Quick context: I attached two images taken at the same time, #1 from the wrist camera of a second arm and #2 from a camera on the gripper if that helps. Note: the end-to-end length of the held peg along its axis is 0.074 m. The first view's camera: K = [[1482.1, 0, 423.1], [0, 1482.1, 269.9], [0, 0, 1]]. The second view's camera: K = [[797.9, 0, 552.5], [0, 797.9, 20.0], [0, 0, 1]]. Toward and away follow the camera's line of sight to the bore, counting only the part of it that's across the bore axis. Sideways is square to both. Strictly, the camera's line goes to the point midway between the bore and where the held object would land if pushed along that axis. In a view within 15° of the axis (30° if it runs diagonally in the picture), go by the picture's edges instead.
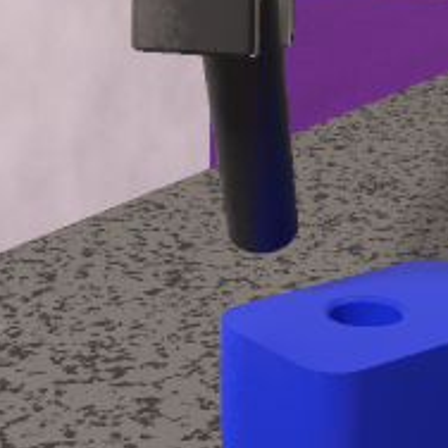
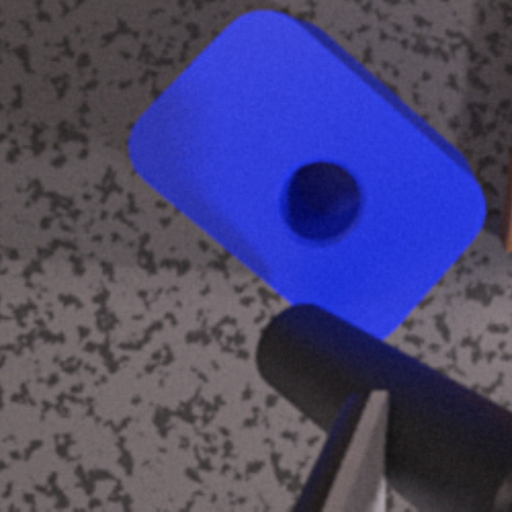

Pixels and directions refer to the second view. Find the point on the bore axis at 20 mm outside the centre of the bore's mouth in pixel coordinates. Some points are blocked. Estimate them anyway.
[306, 222]

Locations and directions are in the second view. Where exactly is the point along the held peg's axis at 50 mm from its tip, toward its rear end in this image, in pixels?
[438, 442]

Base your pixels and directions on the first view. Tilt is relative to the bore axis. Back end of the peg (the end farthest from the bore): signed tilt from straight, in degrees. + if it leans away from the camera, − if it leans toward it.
-29.3°

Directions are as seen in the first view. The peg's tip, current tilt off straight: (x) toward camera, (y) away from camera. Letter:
y

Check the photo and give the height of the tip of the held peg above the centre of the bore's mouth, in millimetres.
15.7 mm

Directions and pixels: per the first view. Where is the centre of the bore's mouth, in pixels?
[365, 310]

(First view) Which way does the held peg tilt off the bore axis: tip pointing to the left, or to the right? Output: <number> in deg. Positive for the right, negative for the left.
3.7

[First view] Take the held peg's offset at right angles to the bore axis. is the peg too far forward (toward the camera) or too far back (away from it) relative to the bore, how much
too far back, 6.0 mm

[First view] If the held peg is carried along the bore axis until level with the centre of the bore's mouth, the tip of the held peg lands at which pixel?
[262, 298]

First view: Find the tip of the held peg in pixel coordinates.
[263, 230]

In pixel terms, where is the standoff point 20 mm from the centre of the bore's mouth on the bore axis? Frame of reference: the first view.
[368, 222]

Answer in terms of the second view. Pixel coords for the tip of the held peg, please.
[295, 344]

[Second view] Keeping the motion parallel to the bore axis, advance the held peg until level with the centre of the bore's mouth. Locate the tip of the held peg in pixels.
[306, 317]

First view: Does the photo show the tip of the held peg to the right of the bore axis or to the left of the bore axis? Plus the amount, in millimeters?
left, 22.3 mm

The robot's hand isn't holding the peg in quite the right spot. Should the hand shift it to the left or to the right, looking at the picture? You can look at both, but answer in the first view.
It should shift it to the right.

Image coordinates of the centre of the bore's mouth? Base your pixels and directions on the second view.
[319, 201]

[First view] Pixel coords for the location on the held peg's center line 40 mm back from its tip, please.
[247, 92]

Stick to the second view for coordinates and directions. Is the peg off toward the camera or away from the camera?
away from the camera

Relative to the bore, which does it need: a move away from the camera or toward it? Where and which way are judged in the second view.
toward
